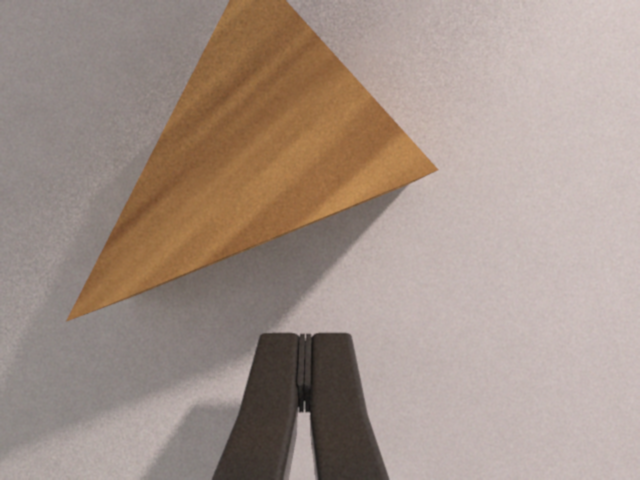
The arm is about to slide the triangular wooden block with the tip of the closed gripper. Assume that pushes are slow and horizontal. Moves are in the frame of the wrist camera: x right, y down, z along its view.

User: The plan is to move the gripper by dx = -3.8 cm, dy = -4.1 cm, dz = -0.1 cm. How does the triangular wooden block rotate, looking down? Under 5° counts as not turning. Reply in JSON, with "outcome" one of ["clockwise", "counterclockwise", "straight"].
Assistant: {"outcome": "clockwise"}
